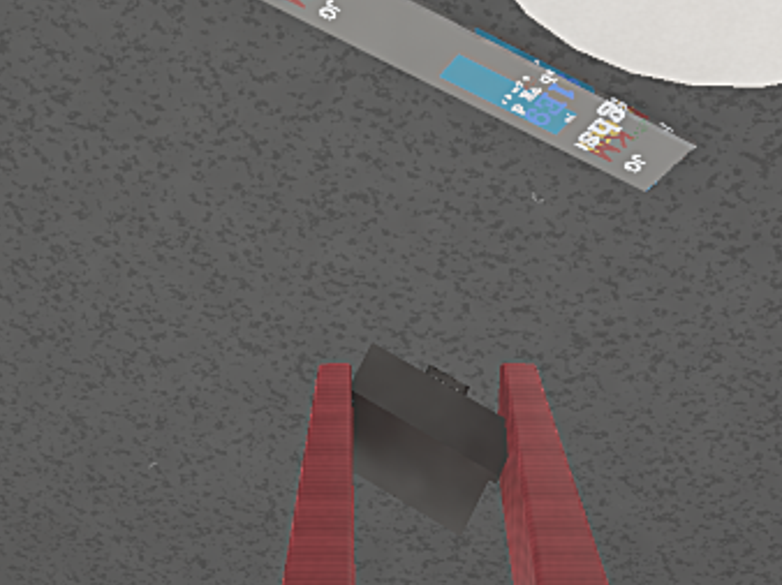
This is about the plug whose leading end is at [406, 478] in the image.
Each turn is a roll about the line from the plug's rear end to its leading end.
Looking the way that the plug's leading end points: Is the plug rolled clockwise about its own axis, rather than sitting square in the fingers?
yes
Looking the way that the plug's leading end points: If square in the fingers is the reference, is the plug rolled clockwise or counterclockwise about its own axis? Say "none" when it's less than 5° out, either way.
clockwise
